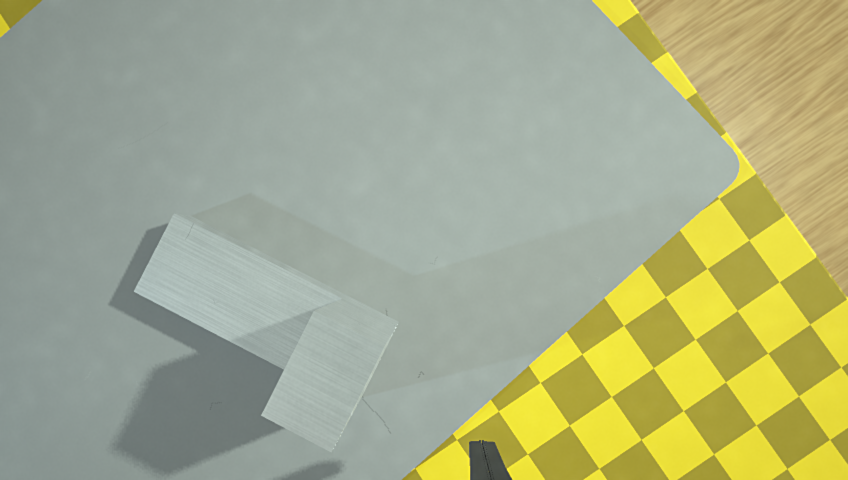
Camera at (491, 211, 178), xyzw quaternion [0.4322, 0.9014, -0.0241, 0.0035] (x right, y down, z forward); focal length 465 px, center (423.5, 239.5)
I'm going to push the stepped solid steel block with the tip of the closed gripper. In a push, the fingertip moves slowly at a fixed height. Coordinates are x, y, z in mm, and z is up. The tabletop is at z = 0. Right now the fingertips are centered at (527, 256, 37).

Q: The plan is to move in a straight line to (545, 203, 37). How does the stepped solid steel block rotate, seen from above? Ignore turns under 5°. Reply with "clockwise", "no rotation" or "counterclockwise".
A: clockwise

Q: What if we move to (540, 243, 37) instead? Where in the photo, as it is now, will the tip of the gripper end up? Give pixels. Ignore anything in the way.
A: (420, 453)

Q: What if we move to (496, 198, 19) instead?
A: (398, 244)

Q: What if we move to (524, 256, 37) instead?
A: (486, 440)

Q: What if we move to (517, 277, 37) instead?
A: (558, 467)
